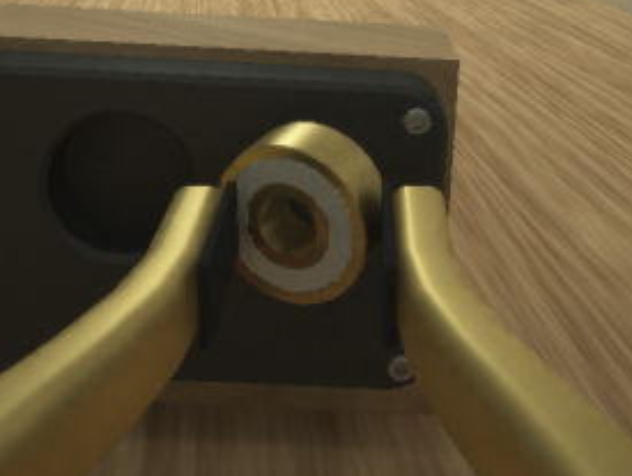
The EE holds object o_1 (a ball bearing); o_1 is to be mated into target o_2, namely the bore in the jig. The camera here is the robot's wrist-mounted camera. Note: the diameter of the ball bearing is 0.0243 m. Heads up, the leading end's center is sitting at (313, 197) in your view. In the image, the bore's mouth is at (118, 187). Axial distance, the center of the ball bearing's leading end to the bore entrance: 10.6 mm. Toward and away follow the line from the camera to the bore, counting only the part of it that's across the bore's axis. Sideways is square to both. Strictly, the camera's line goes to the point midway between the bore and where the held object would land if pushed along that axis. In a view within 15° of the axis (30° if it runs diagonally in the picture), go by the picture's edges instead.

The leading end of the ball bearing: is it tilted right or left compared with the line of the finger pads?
Right
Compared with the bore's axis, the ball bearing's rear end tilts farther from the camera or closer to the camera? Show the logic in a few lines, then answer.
If it were straight, the ball bearing would be seen about 24° from end-on
It's seen about 35° from end-on
Its rear end leans 35 - 24 = 11° farther from the camera, so its leading end points closer to the camera
Answer: Farther
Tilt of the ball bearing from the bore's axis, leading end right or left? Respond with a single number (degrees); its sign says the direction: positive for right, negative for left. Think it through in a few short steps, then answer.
Leading end at (313, 197)
10 mm back along its center line: (285, 228)
If it were straight, that would be at (308, 228)
The difference has a component of 21.0 px left
At about 7.0 px/mm, that's 21.0 / 7.0 = 3.0 mm
Its rear end leans asin(3.0 / 10) = 17° that way, so its leading end points right
Answer: 17
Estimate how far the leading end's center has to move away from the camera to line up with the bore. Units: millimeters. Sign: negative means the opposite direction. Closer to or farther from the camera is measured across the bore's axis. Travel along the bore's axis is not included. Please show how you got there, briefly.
Leading end at (313, 197), bore at (118, 187)
Gap along the axis ≈ 10.6 mm
Pushed straight in, it lands at (316, 170)
Its miss has a component of 91.5 px closer to the camera
Scale that way ≈ 5.72 px/mm
Offset = 91.5 / 5.72 = 16.0 mm
Answer: 16.0
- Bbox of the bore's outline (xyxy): [44, 116, 191, 257]
